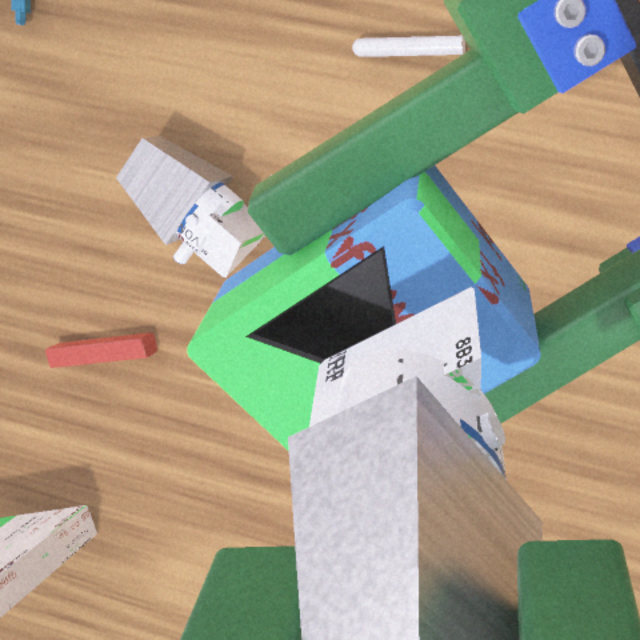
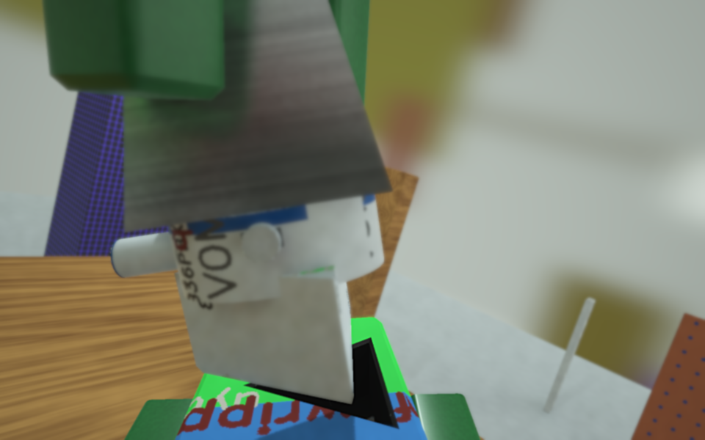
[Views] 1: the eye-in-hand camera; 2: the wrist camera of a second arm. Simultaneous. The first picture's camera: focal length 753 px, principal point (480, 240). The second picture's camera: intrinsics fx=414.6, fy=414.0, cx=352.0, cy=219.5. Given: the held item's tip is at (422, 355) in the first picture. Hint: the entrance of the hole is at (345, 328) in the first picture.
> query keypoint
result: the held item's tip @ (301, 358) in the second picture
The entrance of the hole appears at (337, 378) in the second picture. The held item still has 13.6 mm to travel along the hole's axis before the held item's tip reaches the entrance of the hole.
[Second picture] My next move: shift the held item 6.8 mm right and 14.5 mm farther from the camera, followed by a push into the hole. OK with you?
No. Swing the held item's back end 7 degrees right and 2 degrees closer to the camera, pivoting on its tip. Twist it 5 degrees counterclockwise, as seen from its back end. Then make that move, and slide it straight in.
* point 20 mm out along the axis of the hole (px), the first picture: (330, 390)
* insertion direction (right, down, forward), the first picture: [-0.03, -0.44, 0.90]
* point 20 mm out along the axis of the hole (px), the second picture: (334, 291)
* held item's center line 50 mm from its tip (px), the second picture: (245, 61)
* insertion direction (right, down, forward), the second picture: [0.02, 0.98, 0.20]
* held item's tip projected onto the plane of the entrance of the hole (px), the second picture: (304, 426)
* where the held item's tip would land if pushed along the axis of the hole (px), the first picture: (425, 316)
